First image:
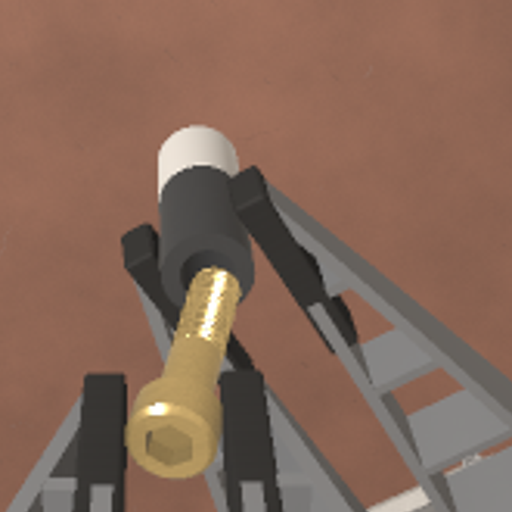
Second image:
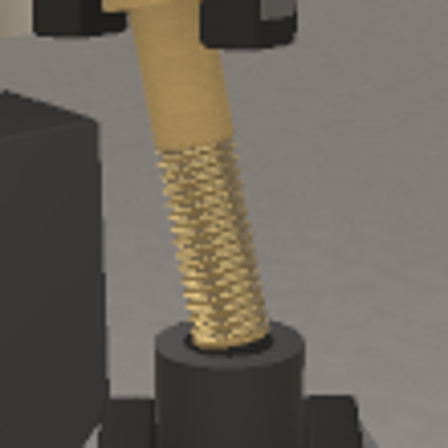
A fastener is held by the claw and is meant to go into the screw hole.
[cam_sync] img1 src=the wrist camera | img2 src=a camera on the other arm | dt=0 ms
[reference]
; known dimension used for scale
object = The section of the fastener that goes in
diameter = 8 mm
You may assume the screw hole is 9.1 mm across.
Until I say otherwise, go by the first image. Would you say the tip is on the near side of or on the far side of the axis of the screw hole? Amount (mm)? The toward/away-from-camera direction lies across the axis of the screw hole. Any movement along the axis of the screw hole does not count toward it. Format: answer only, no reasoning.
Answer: Far side, 1.8 mm
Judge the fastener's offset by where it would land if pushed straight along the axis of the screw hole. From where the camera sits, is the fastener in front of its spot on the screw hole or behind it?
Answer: behind
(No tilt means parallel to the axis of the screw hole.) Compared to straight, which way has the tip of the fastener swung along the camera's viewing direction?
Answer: Away from the camera
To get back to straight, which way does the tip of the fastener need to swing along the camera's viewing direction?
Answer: Toward the camera
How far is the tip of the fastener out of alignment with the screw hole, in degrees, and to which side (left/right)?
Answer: 12 degrees, right
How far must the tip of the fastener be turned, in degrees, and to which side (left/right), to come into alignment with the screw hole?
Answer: 12 degrees, left
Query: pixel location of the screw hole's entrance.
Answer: (208, 275)
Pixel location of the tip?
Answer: (216, 287)
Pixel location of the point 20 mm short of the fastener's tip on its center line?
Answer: (195, 359)
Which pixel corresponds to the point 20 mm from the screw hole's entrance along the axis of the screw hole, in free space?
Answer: (214, 347)
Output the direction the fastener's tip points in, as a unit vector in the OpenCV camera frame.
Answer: [0.22, -0.53, 0.82]
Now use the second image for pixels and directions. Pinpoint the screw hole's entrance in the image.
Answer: (229, 341)
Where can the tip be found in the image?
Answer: (231, 337)
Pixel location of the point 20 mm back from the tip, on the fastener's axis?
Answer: (194, 136)
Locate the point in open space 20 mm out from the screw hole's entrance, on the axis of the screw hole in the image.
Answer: (227, 144)
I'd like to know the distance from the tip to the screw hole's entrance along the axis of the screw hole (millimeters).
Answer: 1.1 mm
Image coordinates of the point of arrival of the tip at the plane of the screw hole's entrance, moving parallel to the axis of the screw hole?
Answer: (231, 348)
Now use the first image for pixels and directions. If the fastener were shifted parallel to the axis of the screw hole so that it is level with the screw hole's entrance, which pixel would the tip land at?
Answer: (215, 284)
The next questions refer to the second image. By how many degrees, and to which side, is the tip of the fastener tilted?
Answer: 10° to the right
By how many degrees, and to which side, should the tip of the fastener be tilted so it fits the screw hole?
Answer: 10° to the left
